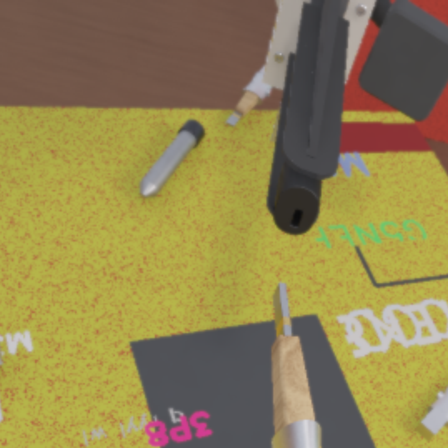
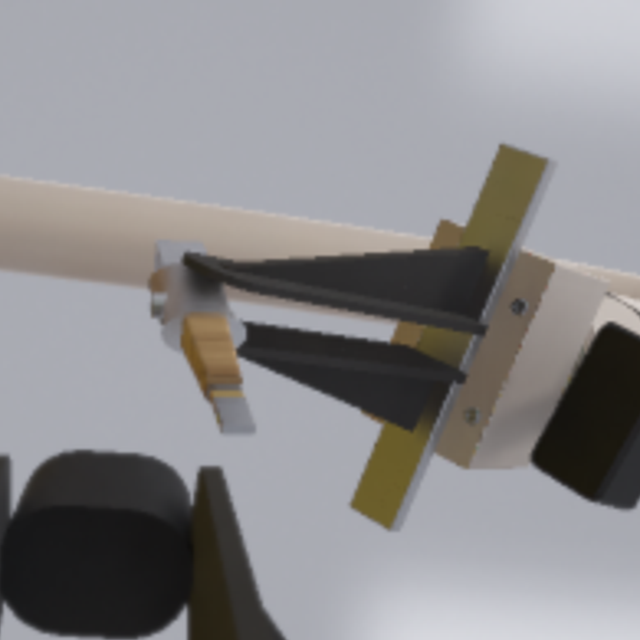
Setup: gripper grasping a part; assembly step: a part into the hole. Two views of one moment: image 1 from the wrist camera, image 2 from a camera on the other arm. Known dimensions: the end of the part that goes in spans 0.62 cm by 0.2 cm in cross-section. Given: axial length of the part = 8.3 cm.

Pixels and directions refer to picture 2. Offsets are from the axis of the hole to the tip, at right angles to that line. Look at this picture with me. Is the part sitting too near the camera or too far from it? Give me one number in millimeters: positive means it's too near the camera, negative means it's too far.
-8.2 mm

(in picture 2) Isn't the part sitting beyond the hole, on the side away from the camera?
Yes

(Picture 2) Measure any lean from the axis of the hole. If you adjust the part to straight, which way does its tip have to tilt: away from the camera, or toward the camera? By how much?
Toward the camera, 13 degrees

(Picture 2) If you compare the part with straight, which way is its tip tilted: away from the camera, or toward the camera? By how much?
Away from the camera, 13 degrees

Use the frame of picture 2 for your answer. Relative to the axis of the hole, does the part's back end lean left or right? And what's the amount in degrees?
7° left

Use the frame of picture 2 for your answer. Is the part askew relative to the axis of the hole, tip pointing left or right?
Right

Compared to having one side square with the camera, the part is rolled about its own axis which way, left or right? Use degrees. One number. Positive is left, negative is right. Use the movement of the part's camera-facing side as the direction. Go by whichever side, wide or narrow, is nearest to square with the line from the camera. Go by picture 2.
-22

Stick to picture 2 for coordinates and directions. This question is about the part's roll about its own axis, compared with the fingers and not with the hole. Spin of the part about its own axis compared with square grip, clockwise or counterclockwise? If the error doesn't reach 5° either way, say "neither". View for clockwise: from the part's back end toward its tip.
Clockwise
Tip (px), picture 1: (279, 289)
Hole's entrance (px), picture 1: (296, 218)
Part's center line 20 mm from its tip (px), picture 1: (286, 358)
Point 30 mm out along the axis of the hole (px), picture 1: (290, 276)
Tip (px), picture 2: (238, 429)
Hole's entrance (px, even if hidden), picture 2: (86, 499)
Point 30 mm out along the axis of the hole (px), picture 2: (102, 430)
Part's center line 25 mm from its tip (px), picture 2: (215, 366)
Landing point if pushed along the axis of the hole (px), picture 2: (263, 566)
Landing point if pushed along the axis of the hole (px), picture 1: (294, 158)
